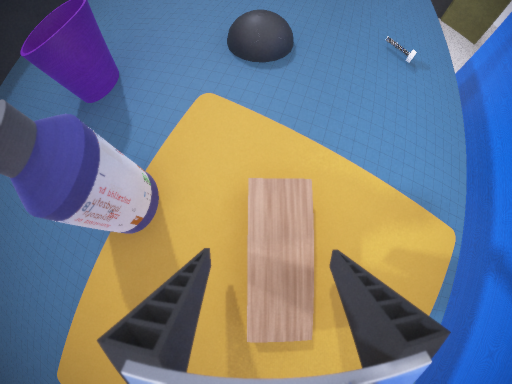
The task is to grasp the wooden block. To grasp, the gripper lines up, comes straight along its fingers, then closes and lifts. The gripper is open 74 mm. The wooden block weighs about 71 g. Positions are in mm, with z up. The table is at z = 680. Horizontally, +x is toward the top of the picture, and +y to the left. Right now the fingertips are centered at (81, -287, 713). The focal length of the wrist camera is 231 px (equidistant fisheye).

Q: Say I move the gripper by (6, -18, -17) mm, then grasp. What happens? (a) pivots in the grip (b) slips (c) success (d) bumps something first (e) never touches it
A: c
